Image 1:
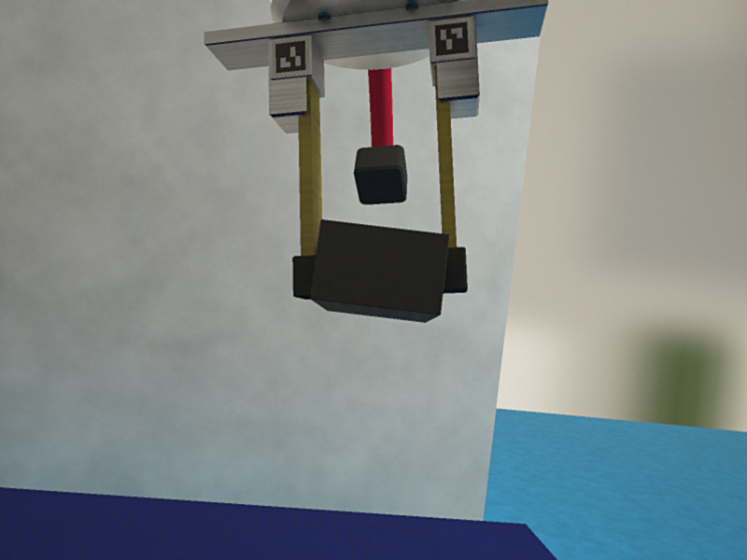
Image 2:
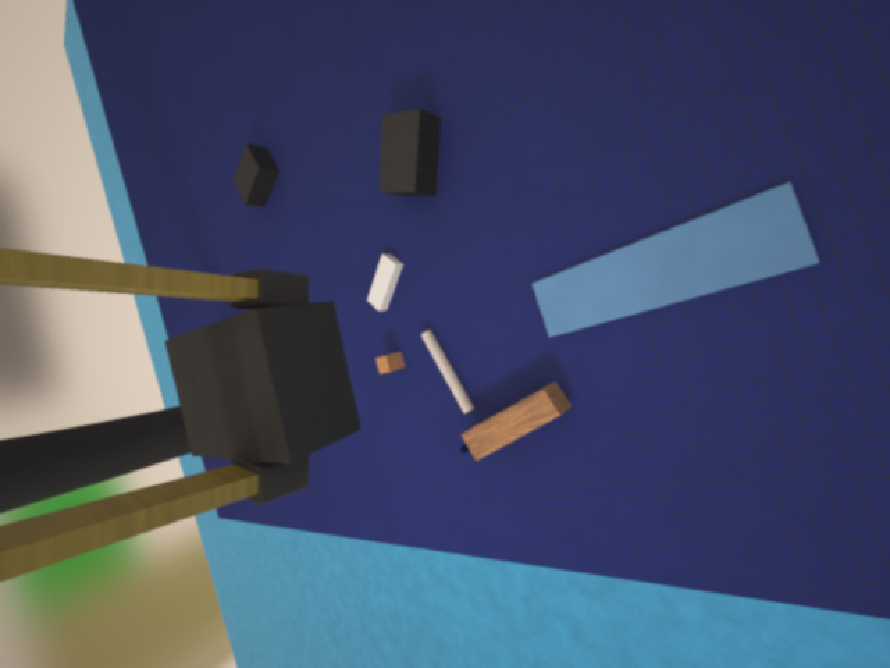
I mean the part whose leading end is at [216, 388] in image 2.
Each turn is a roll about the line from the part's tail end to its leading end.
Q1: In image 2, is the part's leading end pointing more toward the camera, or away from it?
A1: away

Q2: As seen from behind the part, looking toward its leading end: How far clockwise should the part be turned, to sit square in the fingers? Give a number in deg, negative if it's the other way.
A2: 9

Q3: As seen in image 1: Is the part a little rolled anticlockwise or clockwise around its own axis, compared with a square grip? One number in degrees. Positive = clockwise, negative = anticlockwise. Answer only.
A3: 9

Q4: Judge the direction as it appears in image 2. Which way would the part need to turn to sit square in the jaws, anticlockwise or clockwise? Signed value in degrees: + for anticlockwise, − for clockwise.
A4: -9

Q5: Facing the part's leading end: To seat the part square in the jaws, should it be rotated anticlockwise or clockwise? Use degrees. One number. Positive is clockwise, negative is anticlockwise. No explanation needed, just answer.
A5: -9

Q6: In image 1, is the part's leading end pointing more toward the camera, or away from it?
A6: toward
